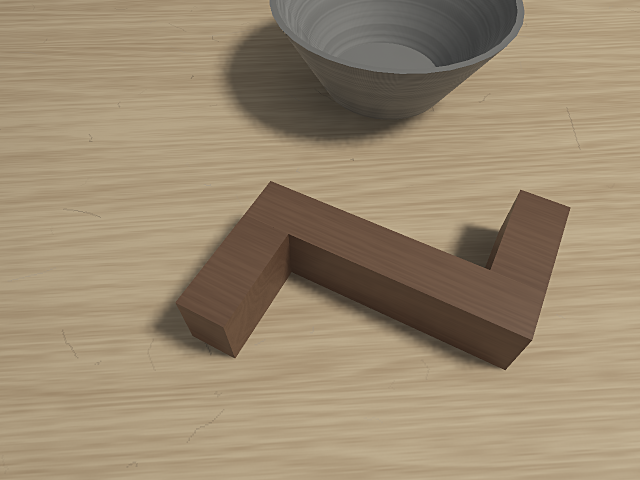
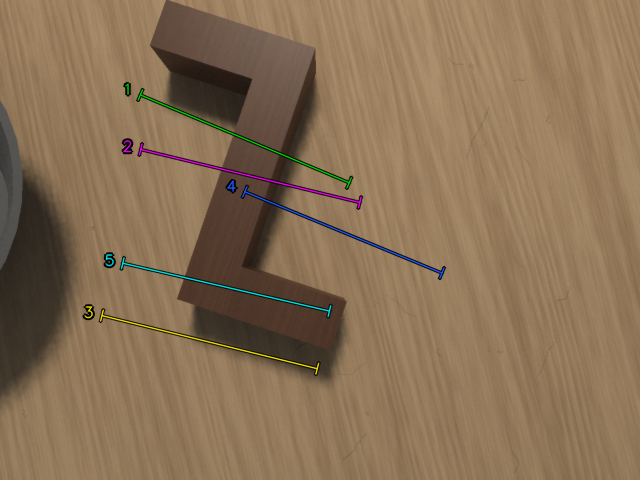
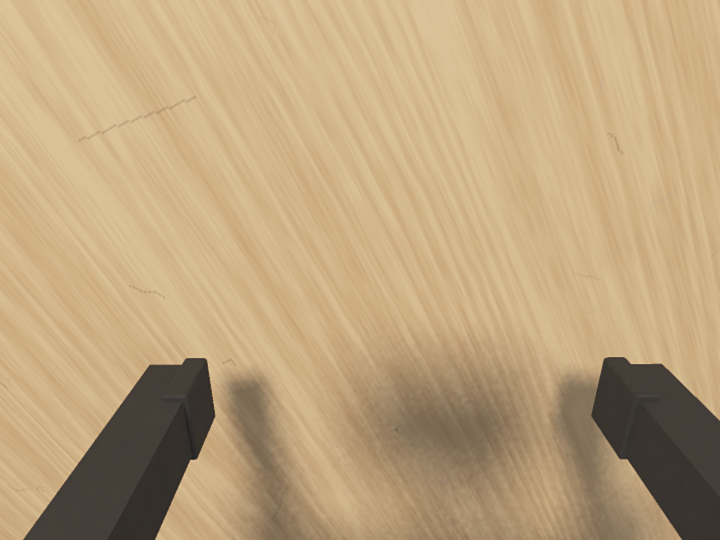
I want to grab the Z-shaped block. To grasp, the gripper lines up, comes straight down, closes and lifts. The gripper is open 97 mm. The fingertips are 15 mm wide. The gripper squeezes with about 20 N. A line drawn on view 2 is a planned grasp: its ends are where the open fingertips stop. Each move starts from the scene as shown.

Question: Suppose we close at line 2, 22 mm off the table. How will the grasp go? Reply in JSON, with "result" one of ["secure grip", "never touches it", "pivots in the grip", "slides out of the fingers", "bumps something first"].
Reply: {"result": "secure grip"}

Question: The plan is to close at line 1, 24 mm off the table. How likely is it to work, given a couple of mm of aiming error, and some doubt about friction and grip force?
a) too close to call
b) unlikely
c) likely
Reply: c
